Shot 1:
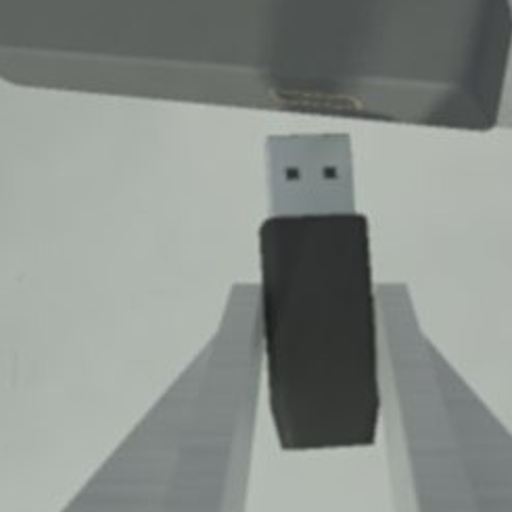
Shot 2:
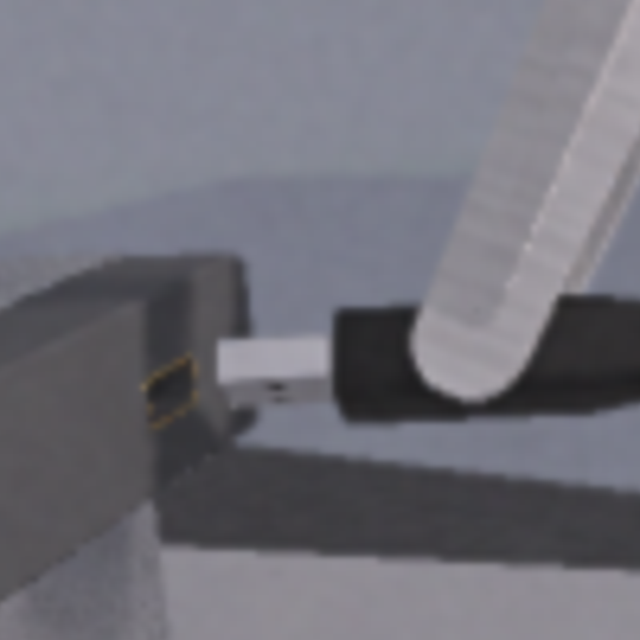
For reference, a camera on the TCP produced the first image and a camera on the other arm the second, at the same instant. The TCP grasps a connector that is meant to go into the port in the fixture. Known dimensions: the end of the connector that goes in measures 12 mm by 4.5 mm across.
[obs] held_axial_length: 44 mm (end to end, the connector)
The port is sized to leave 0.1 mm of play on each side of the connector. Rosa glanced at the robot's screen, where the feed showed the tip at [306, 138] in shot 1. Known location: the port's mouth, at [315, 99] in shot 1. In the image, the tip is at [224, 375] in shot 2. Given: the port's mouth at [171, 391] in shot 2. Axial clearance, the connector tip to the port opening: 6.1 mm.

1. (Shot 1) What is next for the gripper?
Swing the connector's tail end 14.2° to the left and 3.4° away from the viewer, pivoting on its tip. Turn it 25.8° anticlockwise, as seen from its tail end. Move the connector 1.6 mm away from the viewer. Then push it straight in.
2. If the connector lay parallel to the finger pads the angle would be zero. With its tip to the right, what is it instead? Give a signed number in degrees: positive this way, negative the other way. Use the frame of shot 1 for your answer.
-3.8
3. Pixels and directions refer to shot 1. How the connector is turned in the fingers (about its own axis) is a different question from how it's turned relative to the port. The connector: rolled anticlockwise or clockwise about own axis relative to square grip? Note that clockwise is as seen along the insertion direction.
clockwise
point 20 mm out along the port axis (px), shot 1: [290, 234]
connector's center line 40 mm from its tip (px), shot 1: [325, 418]
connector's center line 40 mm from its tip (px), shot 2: [614, 354]
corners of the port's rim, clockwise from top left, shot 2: [146, 383], [191, 356], [195, 399], [151, 427]
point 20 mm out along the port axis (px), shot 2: [350, 386]
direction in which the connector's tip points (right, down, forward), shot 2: [-0.98, 0.02, 0.19]
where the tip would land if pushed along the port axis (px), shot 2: [171, 376]
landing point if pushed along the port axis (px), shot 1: [314, 96]
